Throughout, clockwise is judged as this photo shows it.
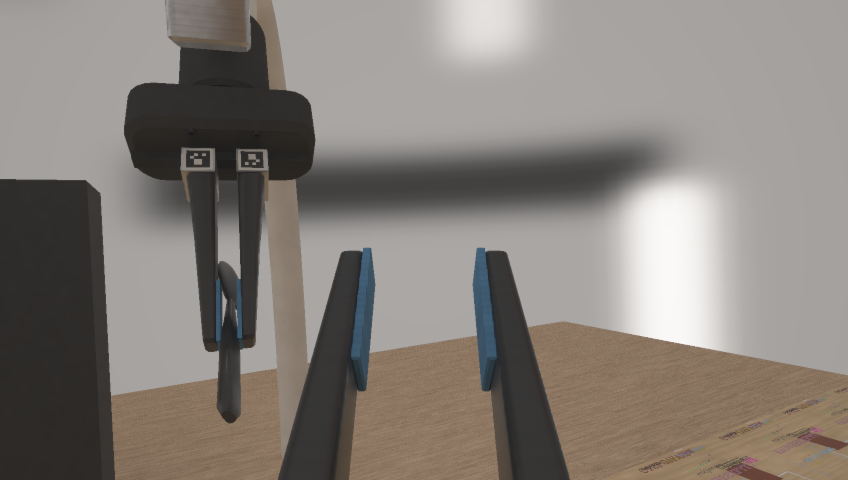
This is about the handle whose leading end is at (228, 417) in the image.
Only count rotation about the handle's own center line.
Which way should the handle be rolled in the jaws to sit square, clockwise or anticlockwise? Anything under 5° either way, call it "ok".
Clockwise
